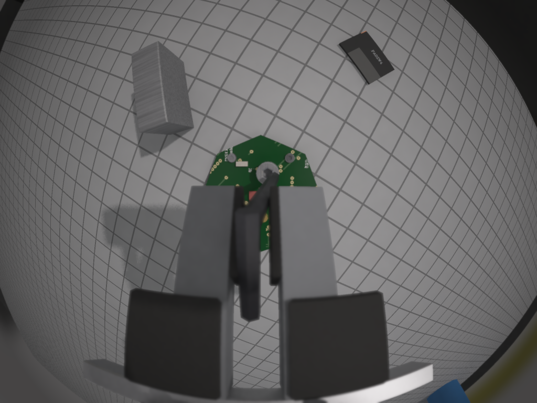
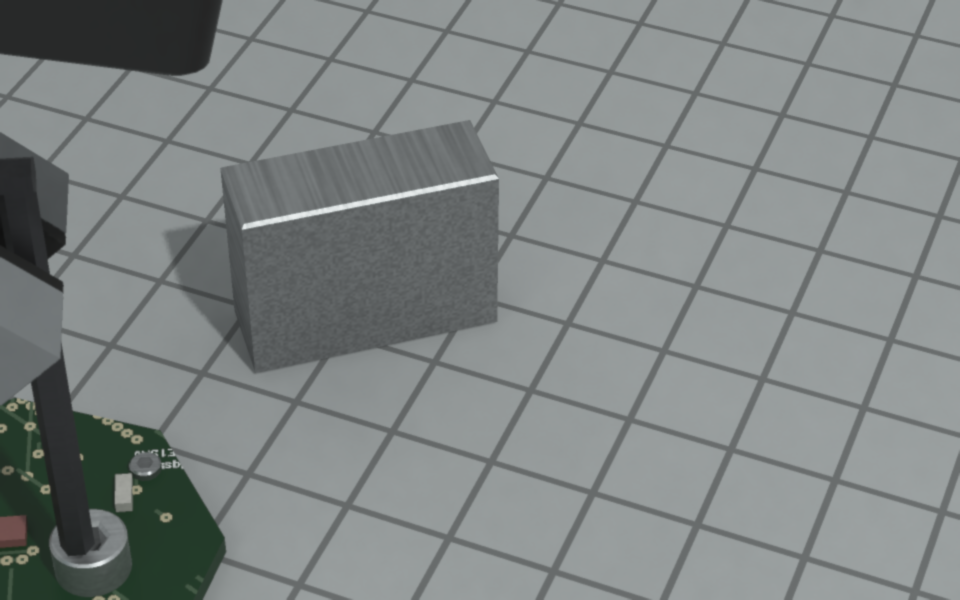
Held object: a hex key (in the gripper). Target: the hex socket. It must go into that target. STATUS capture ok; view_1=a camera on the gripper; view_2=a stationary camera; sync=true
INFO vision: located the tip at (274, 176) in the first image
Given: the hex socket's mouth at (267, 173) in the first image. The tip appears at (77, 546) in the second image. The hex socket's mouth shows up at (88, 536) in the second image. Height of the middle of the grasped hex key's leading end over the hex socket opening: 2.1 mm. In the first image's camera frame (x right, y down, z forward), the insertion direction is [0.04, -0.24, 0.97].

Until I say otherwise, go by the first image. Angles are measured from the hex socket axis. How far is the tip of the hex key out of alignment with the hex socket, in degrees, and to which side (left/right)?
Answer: 4 degrees, right
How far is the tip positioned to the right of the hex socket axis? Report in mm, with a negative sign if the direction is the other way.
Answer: 3.7
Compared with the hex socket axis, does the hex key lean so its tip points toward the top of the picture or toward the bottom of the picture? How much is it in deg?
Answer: 0°
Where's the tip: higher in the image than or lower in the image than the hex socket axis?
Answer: Lower
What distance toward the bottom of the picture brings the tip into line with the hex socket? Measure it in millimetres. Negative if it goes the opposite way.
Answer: -1.3
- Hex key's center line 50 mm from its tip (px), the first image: (262, 198)
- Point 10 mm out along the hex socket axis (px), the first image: (266, 176)
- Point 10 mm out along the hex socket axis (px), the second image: (80, 495)
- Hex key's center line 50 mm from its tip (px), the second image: (35, 303)
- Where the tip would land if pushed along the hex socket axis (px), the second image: (79, 555)
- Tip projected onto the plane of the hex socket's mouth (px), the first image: (274, 176)
